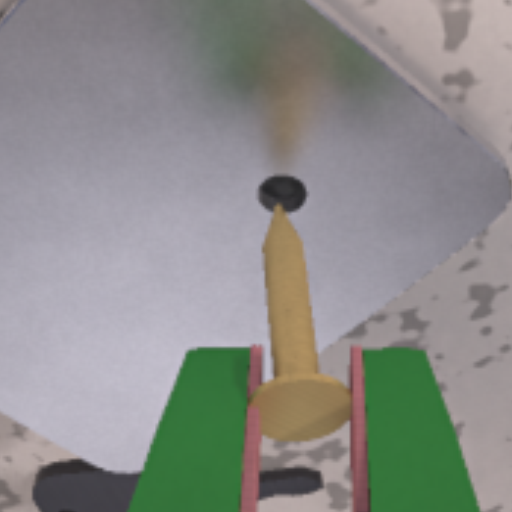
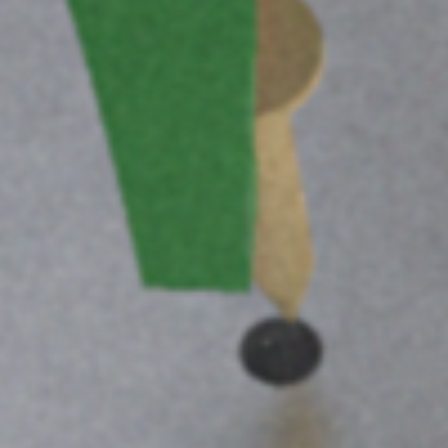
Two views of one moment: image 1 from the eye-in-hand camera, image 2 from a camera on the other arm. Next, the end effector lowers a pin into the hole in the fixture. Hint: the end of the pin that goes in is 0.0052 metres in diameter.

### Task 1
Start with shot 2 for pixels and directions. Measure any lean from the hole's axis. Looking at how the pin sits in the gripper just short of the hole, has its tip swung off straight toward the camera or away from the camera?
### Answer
Its tip has swung 4° away from the camera.
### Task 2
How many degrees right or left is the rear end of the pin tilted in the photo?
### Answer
4° left.
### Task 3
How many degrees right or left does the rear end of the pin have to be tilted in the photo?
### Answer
4° right.
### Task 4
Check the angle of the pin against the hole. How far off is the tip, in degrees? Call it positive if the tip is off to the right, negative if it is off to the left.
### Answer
+4°
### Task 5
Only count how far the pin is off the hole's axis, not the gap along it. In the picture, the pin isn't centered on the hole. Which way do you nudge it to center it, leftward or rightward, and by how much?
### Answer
Leftward, 1.0 mm
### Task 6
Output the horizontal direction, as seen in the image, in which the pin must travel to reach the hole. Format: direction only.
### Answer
left
